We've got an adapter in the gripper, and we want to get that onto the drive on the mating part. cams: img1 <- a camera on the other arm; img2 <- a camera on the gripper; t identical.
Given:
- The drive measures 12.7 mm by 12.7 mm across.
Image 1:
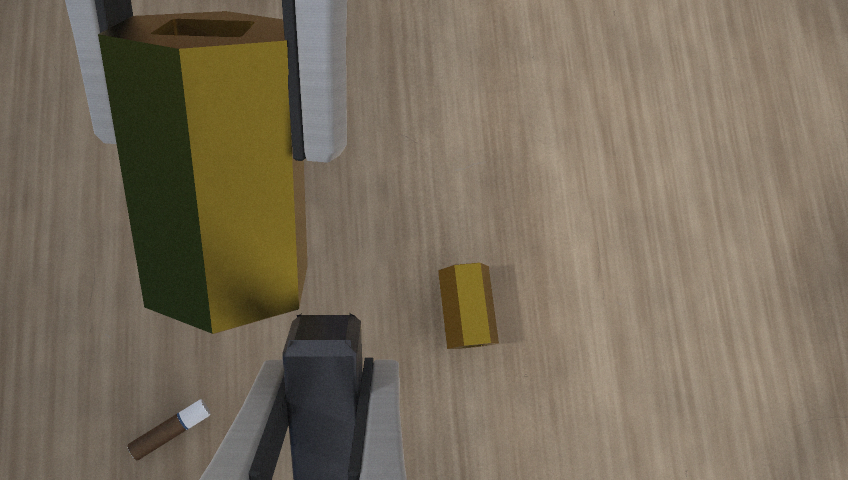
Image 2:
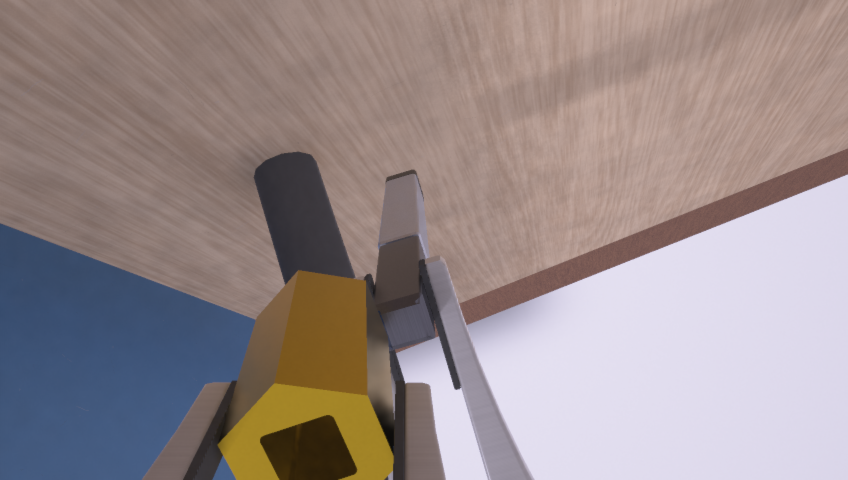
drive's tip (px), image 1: (322, 327)
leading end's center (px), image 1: (231, 286)
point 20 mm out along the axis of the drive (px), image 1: (316, 221)
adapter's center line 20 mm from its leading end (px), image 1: (221, 185)
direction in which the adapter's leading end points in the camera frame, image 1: [-0.04, 0.89, 0.46]
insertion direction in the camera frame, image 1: [0.00, 0.92, 0.39]
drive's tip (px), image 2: (403, 325)
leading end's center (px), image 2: (323, 326)
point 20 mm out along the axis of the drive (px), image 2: (403, 364)
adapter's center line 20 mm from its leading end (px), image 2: (318, 372)
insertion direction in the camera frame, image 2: [-0.02, -0.29, 0.96]
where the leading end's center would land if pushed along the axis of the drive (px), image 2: (325, 318)
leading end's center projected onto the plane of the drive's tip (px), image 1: (233, 308)

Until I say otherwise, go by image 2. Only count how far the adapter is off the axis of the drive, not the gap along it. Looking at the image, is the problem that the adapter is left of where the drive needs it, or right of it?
It's left of it.

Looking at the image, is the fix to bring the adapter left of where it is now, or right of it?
The fix is to bring it right.

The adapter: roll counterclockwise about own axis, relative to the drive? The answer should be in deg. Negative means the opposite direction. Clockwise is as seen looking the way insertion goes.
2

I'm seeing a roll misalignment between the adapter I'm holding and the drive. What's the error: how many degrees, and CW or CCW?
2° CCW

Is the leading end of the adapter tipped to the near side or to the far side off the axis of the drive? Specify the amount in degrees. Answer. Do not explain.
near side, 3°

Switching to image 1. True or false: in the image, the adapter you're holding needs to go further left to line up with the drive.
False

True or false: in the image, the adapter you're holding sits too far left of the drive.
True
